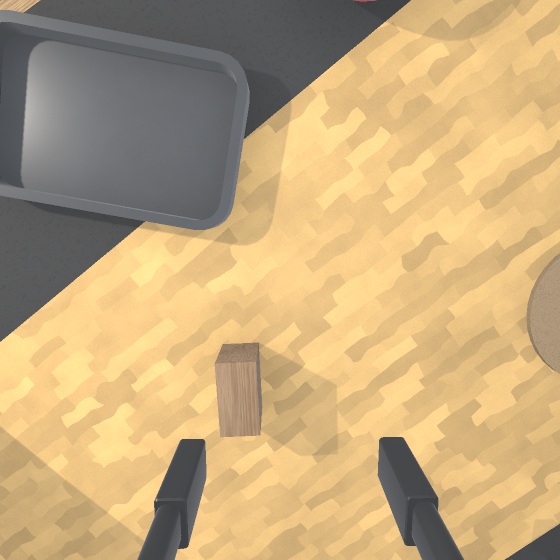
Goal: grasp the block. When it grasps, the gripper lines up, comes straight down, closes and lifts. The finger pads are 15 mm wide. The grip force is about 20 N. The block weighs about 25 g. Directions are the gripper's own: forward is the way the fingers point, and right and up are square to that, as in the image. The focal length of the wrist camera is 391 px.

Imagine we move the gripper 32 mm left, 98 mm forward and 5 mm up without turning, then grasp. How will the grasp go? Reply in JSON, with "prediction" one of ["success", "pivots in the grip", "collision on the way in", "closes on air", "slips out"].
{"prediction": "success"}

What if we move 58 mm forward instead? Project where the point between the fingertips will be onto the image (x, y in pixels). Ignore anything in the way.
[287, 391]

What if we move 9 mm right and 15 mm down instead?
[313, 492]

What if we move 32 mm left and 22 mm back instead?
[200, 498]

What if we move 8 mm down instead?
[292, 475]

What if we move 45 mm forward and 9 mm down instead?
[288, 419]

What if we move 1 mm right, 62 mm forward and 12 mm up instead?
[289, 367]

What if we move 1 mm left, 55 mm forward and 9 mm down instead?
[286, 410]
